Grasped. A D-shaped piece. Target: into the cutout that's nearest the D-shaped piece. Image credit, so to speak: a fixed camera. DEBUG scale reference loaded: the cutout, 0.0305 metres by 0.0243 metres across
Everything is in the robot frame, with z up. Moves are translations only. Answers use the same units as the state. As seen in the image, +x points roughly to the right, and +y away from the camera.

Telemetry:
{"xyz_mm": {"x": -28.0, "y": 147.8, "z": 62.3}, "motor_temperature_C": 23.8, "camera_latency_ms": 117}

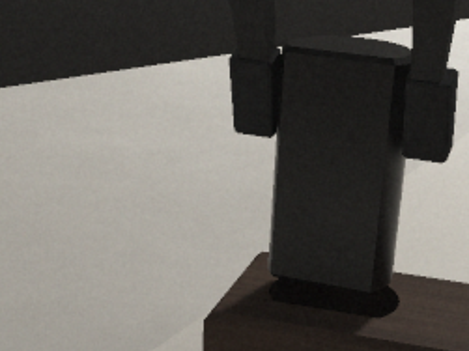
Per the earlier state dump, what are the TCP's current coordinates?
{"x": -28.0, "y": 147.8, "z": 62.3}
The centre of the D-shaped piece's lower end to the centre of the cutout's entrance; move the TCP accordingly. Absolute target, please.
{"x": -26.6, "y": 146.6, "z": 58.0}
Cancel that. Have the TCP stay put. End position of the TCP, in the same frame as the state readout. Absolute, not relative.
{"x": -28.0, "y": 147.8, "z": 62.3}
